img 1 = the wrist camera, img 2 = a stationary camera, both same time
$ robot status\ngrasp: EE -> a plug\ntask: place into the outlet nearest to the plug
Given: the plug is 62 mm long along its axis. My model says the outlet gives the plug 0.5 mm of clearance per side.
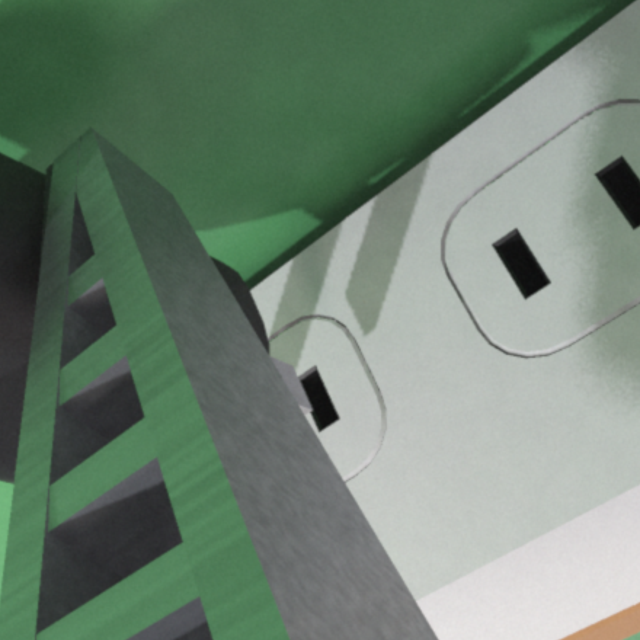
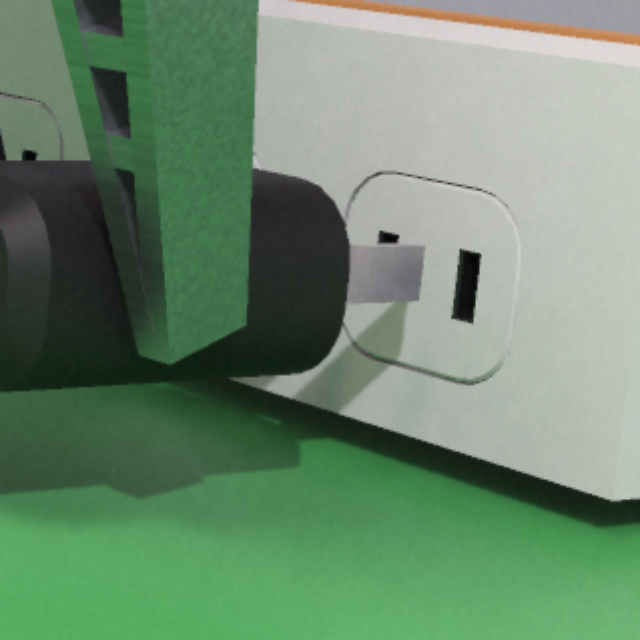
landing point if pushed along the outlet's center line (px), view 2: [419, 261]
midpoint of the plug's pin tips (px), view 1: [258, 419]
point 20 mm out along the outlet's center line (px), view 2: [298, 280]
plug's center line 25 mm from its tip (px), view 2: [214, 266]
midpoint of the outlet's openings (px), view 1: [277, 424]

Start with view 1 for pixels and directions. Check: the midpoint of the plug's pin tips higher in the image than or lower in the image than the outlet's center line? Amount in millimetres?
lower, 0.2 mm
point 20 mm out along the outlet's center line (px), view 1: [176, 389]
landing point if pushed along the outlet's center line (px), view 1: [289, 430]
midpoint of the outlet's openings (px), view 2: [425, 276]
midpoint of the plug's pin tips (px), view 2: [378, 262]

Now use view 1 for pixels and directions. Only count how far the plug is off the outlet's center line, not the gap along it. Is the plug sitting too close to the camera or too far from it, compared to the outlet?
Too close

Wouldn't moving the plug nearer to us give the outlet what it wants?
No

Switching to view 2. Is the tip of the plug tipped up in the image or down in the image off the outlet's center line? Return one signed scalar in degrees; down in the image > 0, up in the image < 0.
0.0
